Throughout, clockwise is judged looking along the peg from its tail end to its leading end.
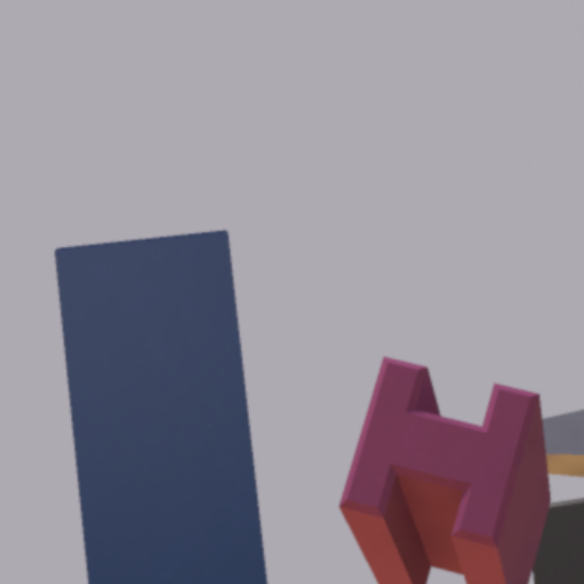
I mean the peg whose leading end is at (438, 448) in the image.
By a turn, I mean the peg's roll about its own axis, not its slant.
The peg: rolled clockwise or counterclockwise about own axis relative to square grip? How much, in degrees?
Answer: Counterclockwise, 20°

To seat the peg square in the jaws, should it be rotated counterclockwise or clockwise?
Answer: Clockwise

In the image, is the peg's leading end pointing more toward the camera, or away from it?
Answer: Toward
